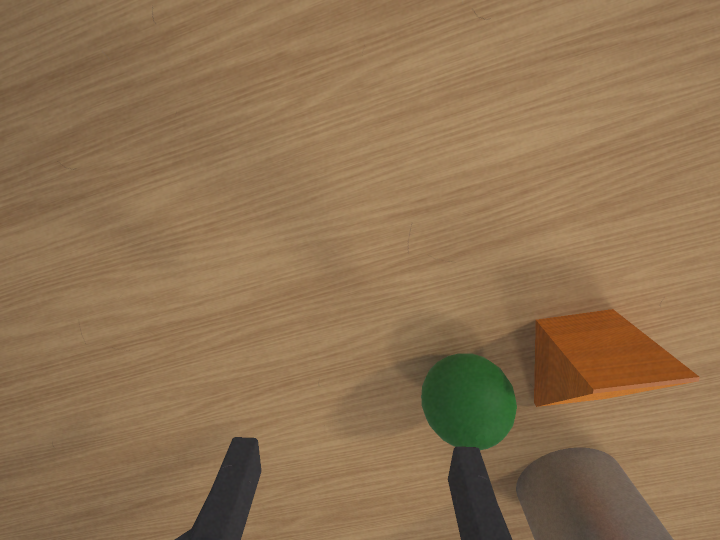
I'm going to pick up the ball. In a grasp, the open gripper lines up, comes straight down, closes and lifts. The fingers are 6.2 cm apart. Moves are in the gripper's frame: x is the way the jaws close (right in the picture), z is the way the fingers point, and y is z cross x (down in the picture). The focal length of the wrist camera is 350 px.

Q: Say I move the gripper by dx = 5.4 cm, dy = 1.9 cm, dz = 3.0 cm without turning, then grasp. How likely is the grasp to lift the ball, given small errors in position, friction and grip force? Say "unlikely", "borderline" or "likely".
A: unlikely

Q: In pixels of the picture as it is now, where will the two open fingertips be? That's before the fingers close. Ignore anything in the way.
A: (410, 429) and (556, 435)

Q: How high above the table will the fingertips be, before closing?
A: 4.1 cm
